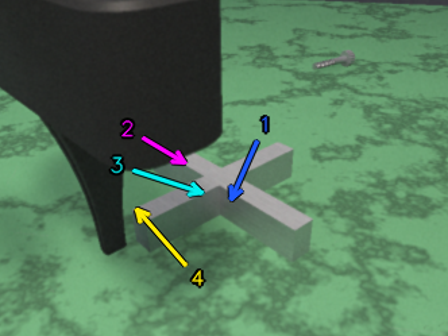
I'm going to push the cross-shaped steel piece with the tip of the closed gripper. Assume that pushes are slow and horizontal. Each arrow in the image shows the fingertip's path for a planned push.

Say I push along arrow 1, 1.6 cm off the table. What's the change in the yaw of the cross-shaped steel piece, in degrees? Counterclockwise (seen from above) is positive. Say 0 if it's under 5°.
-15
